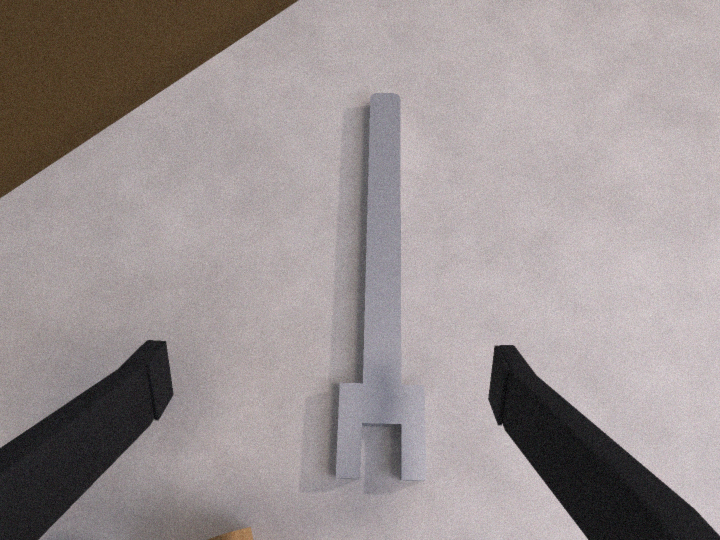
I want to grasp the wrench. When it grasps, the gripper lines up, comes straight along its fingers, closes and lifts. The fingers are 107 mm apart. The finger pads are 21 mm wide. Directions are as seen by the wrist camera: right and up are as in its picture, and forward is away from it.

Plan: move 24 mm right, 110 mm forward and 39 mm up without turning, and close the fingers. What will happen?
It's held firmly, and lifts cleanly.

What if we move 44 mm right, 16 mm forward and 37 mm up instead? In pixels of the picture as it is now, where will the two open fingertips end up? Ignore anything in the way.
(308, 258) and (601, 262)

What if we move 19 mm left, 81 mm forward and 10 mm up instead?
(190, 316) and (409, 319)
